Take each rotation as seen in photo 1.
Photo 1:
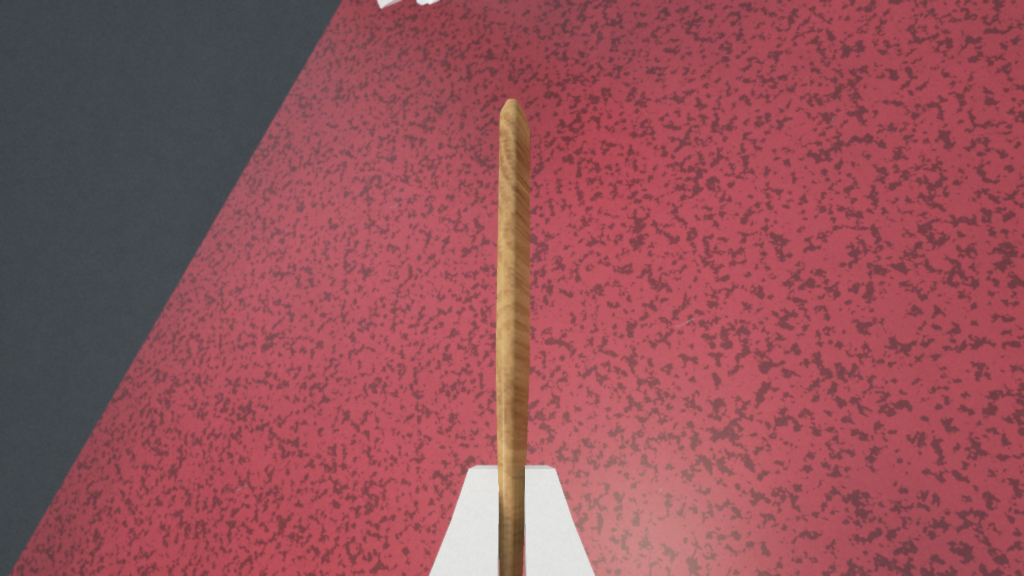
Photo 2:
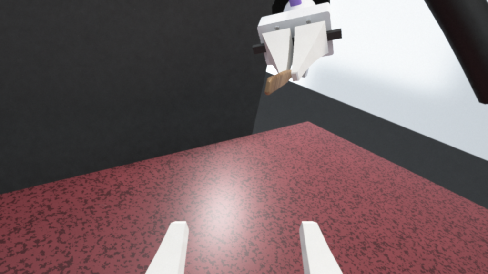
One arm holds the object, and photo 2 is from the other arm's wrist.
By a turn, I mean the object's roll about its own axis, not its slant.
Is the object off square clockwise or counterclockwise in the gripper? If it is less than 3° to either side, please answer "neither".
counterclockwise

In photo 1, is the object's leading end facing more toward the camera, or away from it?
away
